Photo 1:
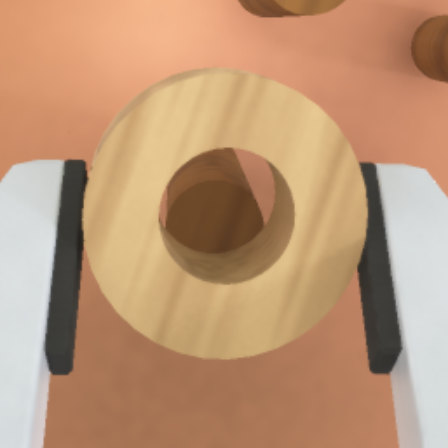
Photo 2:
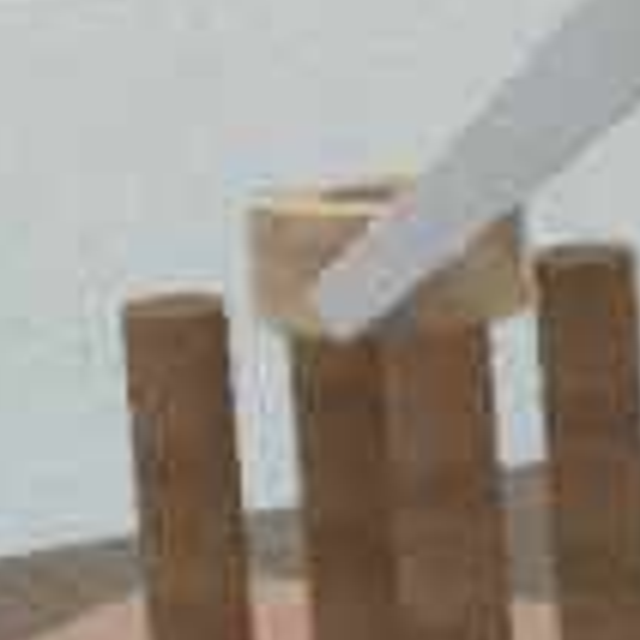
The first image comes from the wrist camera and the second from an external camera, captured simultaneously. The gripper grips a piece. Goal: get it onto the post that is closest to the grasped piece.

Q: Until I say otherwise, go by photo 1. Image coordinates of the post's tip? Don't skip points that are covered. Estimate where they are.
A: (214, 229)
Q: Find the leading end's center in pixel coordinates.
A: (215, 193)
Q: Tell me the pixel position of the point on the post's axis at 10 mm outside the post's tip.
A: (218, 249)
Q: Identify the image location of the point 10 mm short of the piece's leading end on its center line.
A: (224, 209)
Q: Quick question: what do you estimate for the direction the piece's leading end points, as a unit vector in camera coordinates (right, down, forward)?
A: [-0.11, 0.00, 0.99]
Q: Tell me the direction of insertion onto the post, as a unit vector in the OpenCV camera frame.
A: [-0.05, 0.01, 1.00]
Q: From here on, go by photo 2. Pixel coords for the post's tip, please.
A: (434, 320)
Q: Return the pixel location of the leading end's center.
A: (392, 313)
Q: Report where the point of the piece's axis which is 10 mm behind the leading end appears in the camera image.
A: (386, 223)
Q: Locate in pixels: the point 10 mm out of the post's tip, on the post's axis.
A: (427, 232)
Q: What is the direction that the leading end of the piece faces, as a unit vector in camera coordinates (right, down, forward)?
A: [0.05, 0.99, 0.15]
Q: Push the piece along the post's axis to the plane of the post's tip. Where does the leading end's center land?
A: (393, 321)
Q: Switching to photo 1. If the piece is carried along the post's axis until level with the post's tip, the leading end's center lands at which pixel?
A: (214, 191)
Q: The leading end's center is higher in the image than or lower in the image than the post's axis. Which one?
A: Higher
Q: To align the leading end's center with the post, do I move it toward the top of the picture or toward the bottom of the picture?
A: Down
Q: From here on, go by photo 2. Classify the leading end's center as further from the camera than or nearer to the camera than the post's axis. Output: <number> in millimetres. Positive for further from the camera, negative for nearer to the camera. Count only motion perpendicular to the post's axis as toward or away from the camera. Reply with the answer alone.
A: 0.9
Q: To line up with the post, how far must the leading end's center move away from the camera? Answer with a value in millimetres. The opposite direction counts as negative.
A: -0.9
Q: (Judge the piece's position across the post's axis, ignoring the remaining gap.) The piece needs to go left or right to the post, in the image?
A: Right
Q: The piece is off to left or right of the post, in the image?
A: Left
